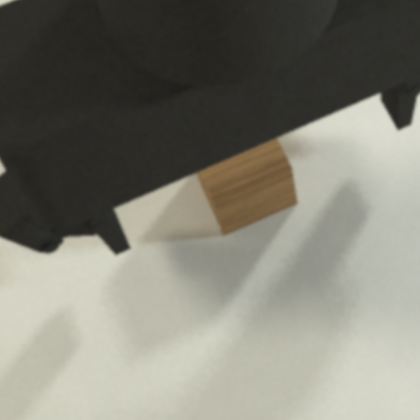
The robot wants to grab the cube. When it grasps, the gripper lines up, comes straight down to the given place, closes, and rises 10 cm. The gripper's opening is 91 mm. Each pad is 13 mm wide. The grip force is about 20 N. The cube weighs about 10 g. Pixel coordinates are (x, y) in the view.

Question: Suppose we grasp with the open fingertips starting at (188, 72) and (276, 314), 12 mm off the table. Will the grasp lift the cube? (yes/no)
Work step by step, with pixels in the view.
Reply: Way in: clear.
The fingers overlap it by 14 mm from their tips.
Width at the pads: 26 mm
Once gripped, the pads press on it head-on.
Weight: about 10 g
Center of mass: (241, 169), 5 mm horizontally from the middle of where it's gripped
The pads can hold that.
Answer: yes
